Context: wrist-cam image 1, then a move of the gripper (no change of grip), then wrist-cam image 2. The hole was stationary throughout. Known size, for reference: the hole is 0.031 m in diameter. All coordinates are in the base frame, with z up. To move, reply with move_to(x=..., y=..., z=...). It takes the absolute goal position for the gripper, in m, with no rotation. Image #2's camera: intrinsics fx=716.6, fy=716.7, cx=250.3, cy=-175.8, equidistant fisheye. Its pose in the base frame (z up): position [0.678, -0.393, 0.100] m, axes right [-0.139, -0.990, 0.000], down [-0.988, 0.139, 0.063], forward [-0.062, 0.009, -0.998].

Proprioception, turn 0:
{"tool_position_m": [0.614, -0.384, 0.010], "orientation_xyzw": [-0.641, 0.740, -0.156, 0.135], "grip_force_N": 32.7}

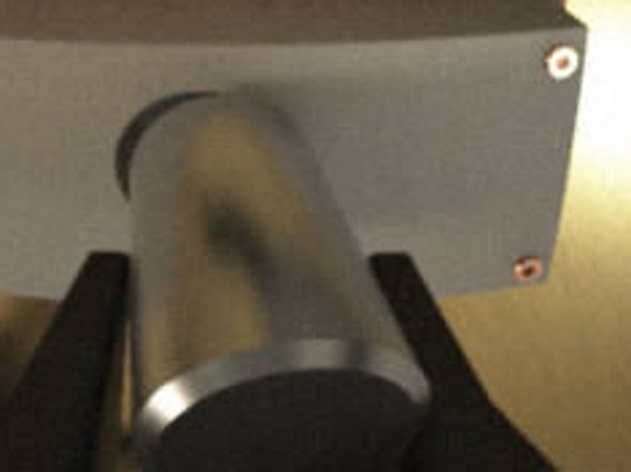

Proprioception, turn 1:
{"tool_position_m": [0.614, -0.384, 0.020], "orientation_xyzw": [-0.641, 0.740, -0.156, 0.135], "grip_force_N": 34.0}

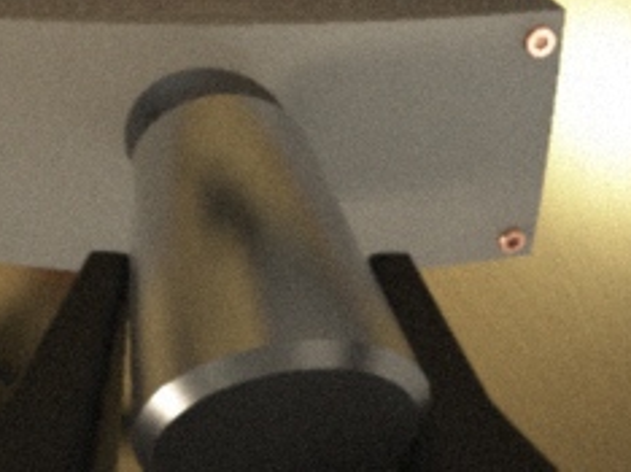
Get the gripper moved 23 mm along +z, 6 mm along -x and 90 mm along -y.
move_to(x=0.608, y=-0.474, z=0.043)
